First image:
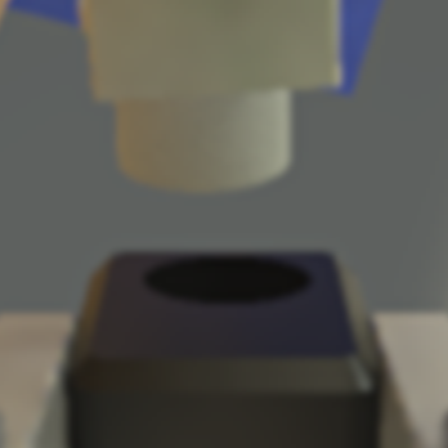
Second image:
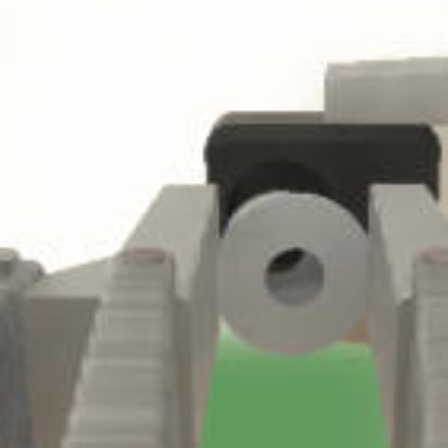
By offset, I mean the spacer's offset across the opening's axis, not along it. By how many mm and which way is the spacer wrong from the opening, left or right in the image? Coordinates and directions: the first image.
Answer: 2.5 mm left
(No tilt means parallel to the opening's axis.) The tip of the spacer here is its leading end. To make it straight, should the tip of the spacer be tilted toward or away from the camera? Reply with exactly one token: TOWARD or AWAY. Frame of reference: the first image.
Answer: TOWARD
